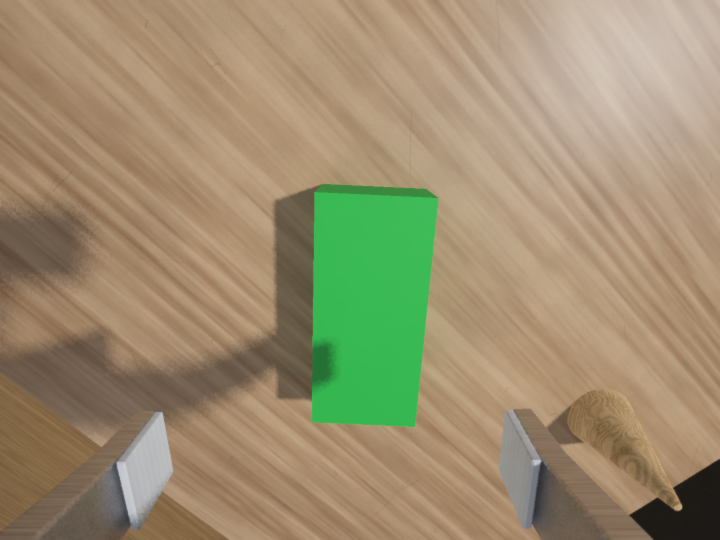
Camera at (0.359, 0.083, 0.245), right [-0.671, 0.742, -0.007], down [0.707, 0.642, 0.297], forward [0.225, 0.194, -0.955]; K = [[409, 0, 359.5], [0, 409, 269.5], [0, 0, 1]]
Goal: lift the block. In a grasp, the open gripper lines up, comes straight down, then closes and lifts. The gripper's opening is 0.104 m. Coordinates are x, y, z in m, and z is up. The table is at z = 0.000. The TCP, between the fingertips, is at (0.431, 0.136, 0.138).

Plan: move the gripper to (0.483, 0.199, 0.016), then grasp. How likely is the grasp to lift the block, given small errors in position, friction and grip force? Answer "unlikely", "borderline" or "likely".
unlikely

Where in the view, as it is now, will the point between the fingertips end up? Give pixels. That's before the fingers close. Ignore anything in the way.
(367, 413)

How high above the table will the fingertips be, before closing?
0.016 m

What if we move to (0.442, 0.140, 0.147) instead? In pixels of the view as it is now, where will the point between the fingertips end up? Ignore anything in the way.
(317, 491)

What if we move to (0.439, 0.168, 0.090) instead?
(384, 415)
